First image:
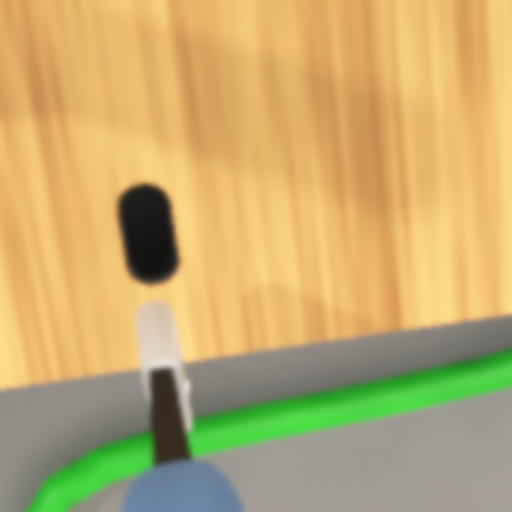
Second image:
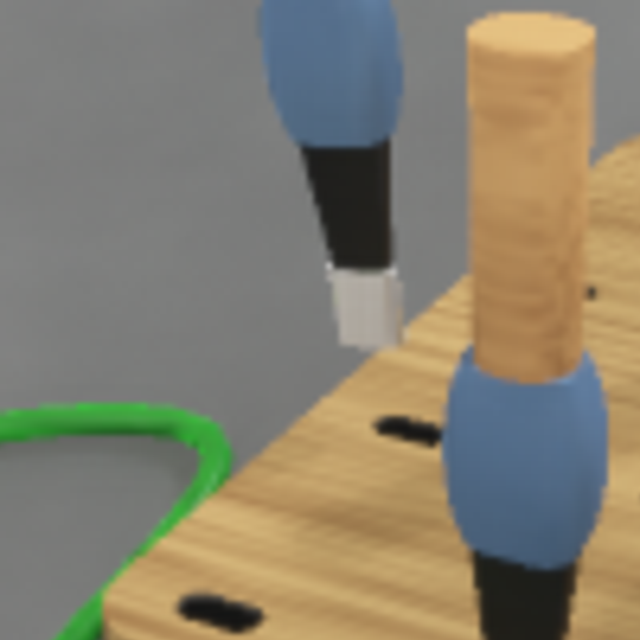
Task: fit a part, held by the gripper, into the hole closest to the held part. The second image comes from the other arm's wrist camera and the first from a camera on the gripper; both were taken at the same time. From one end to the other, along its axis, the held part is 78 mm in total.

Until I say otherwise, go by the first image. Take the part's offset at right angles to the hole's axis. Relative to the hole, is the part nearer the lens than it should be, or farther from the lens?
Farther

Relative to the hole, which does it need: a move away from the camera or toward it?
toward

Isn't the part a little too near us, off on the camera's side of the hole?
No

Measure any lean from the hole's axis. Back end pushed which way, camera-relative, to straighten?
Toward the camera.

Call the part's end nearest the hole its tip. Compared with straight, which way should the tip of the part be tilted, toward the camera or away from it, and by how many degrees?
Away from the camera, 7°
